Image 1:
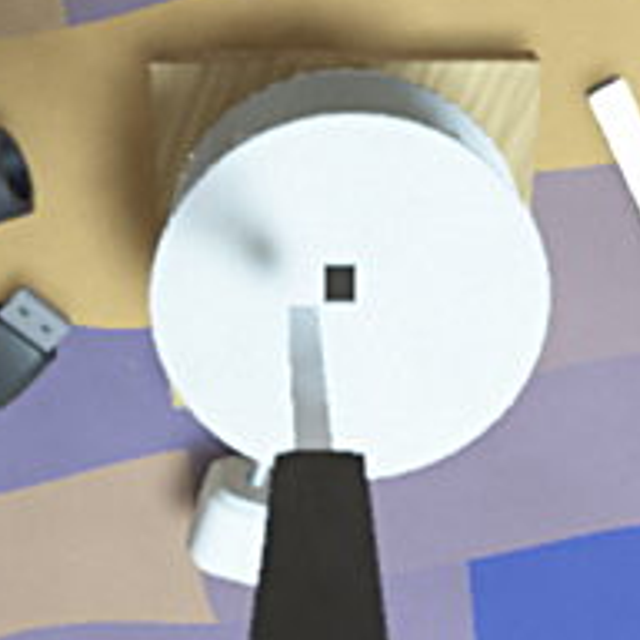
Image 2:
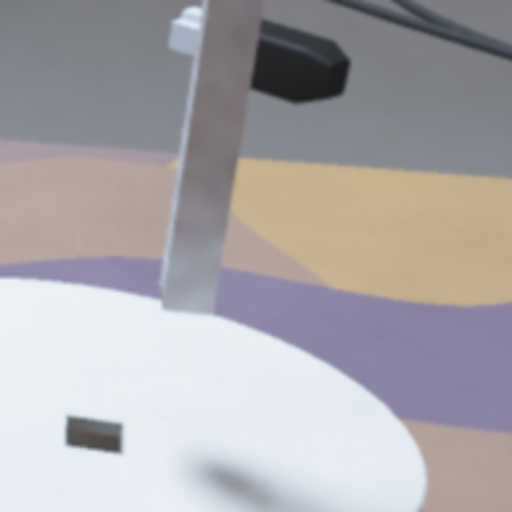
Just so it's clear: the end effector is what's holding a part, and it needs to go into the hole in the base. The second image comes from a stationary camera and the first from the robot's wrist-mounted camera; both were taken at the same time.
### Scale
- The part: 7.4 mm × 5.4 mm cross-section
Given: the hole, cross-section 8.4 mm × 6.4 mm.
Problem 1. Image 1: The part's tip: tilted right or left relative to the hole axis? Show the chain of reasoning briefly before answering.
Tip at (302, 322)
30 mm back along its center line: (308, 399)
If it were straight, that would be at (302, 406)
The difference has a component of 7.0 px right
At about 6.44 px/mm, that's 7.0 / 6.44 = 1.1 mm
Its tail end leans asin(1.1 / 30) = 2° that way, so its tip points left
Answer: left

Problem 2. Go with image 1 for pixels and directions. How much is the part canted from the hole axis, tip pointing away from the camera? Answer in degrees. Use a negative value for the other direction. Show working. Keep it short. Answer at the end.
Tip at (302, 322)
30 mm back along its center line: (308, 399)
If it were straight, that would be at (302, 406)
The difference has a component of 7.0 px closer to the camera
At about 5.64 px/mm, that's 7.0 / 5.64 = 1.2 mm
Its tail end leans asin(1.2 / 30) = 2° that way, so its tip points farther from the camera
Answer: 2
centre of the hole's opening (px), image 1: (339, 284)
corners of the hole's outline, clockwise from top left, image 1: (322, 263), (356, 263), (356, 304), (322, 304)
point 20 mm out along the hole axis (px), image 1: (342, 329)
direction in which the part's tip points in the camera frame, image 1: [-0.05, -0.42, 0.91]
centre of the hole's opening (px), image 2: (94, 434)
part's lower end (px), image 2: (185, 301)
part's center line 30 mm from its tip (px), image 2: (227, 36)
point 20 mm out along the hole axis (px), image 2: (124, 269)
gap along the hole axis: 17.3 mm
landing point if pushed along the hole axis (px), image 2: (158, 444)
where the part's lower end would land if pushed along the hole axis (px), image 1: (303, 283)

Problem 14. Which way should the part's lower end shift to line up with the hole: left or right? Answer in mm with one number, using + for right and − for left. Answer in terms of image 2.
-7.0
